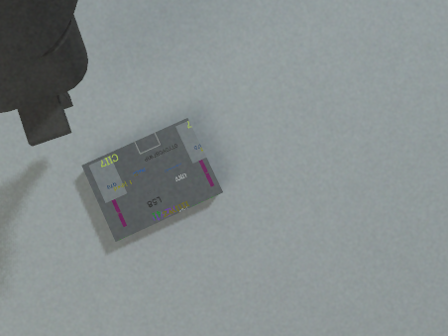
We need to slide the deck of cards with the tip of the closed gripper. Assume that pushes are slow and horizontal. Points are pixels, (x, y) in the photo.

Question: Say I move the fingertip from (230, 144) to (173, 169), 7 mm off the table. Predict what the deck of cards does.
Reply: It slides along with almost no turn.
